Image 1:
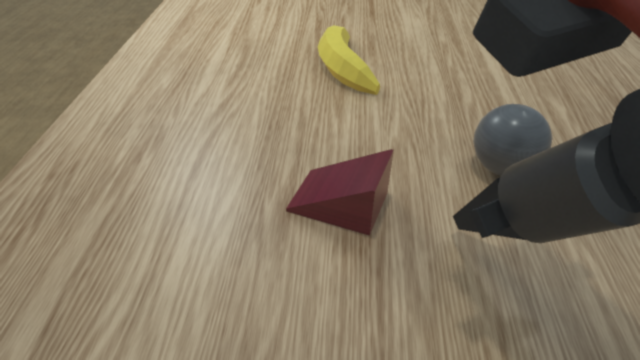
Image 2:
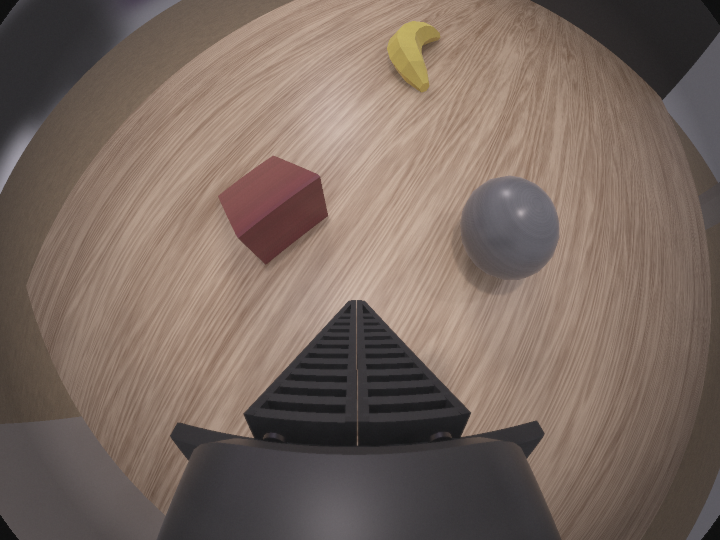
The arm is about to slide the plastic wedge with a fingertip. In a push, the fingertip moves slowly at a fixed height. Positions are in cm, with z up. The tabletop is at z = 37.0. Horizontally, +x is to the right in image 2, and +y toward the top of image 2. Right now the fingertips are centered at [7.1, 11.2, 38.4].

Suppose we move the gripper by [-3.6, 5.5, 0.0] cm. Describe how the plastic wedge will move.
It slides, and turns counterclockwise by about 15° (seen from above).
